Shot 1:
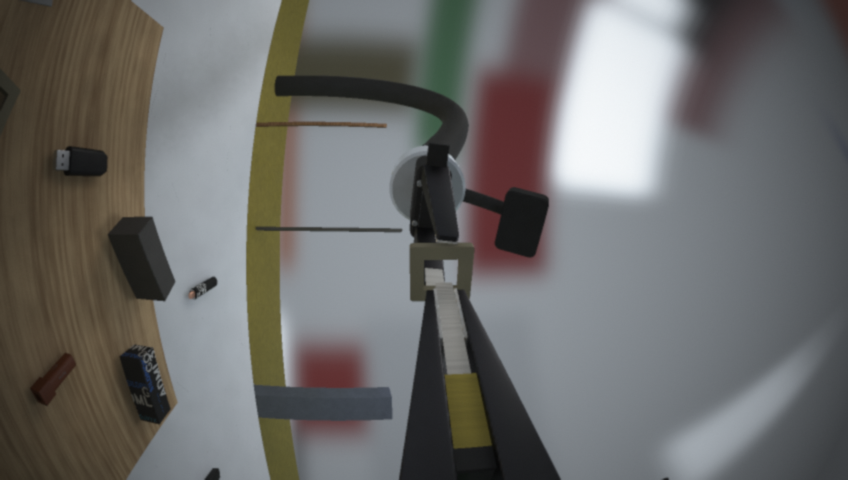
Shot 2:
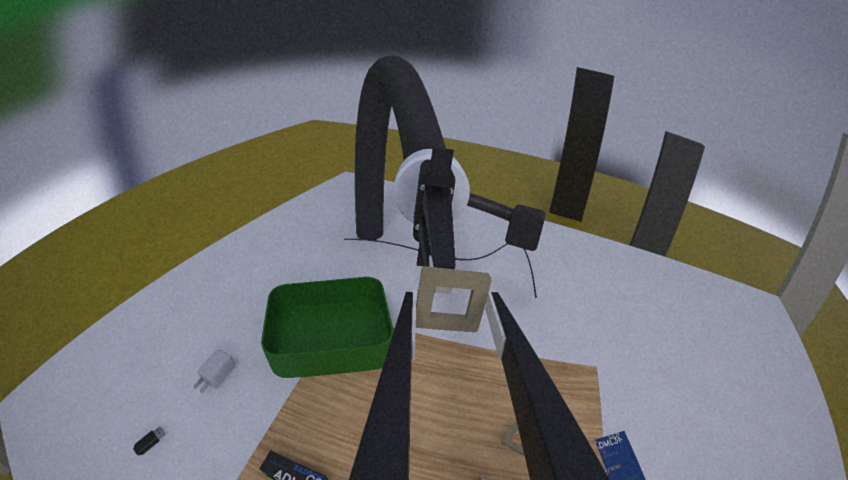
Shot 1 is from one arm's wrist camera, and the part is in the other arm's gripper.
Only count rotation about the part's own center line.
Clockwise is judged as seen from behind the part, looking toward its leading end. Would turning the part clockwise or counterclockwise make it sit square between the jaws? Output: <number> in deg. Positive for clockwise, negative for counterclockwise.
-6
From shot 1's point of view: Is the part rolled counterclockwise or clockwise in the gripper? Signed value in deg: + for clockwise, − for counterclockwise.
-6
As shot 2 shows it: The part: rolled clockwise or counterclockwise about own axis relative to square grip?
Clockwise
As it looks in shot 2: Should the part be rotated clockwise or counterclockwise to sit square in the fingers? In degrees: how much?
6 deg counterclockwise
